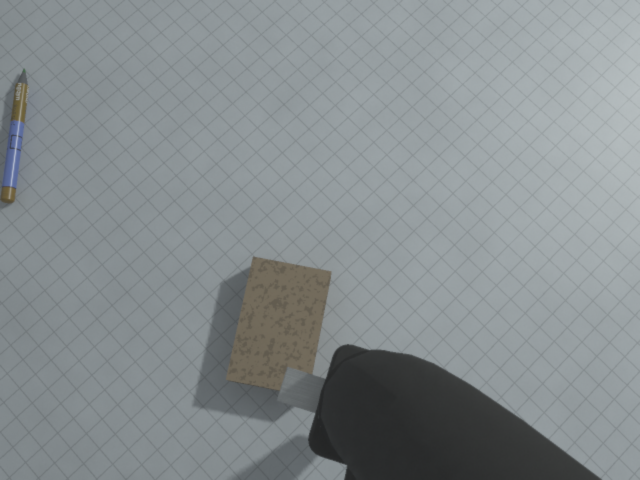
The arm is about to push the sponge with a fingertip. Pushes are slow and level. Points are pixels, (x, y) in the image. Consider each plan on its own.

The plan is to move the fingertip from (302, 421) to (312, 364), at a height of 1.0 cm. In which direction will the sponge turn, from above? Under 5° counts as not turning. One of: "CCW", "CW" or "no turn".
CCW

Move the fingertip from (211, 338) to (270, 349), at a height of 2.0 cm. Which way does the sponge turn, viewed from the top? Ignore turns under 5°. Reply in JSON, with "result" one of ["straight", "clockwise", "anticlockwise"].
{"result": "anticlockwise"}

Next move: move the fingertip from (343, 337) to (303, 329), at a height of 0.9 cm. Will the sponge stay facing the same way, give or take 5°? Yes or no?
Yes

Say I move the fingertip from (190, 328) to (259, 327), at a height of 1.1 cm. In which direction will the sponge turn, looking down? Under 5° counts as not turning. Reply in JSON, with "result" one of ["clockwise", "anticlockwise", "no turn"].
{"result": "no turn"}

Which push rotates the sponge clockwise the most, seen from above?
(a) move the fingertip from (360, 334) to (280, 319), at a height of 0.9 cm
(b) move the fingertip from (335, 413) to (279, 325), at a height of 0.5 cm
(b)
